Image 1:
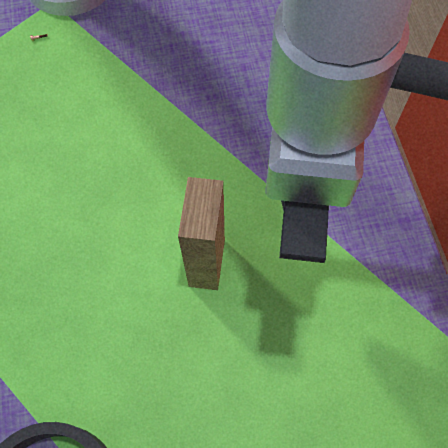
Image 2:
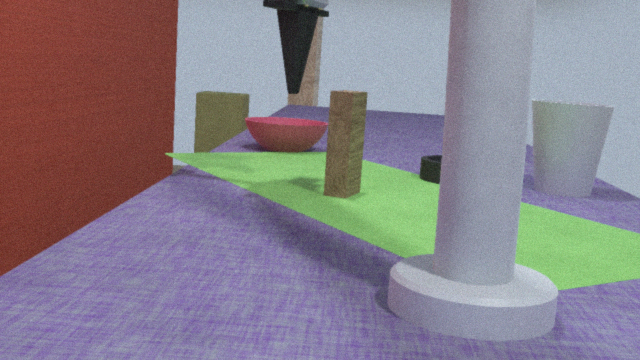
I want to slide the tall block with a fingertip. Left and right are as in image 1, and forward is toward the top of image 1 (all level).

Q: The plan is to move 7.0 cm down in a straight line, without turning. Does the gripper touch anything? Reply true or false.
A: false
